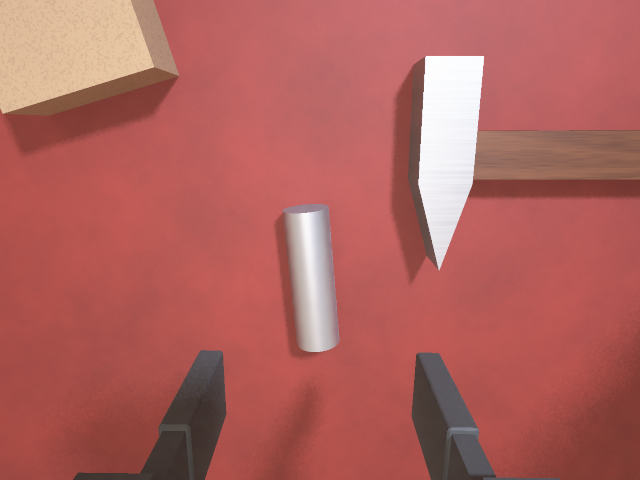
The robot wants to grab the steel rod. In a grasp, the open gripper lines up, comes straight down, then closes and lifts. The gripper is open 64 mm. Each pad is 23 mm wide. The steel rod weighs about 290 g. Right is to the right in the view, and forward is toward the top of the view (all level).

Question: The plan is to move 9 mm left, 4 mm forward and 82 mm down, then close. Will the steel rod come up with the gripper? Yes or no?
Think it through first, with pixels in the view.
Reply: Open fingertips: [242, 284] and [364, 285]
Their height above the table: 27 mm
Way in: clear.
Between the pads: nothing. They close 2 mm short of it.
Answer: No

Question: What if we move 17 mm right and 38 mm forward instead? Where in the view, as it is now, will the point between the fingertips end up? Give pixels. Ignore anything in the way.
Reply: [372, 279]

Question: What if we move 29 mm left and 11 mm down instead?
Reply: [240, 366]

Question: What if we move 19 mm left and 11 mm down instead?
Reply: [266, 367]

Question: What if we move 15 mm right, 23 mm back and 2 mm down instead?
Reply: [359, 437]
